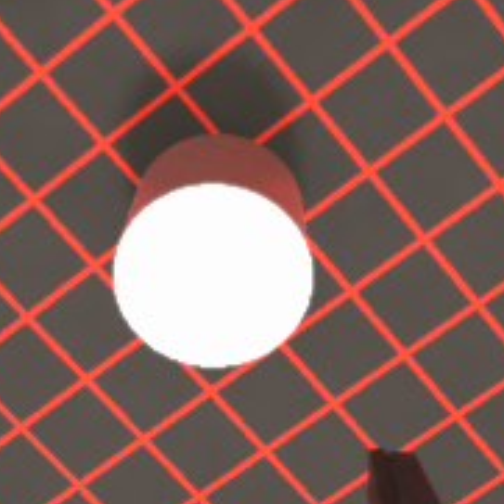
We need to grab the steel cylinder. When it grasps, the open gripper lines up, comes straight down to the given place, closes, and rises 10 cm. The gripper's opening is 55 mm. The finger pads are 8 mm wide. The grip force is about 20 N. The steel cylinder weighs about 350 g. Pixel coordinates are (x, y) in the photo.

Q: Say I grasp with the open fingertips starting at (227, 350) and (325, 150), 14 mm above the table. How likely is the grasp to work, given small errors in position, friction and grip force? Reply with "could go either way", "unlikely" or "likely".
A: could go either way
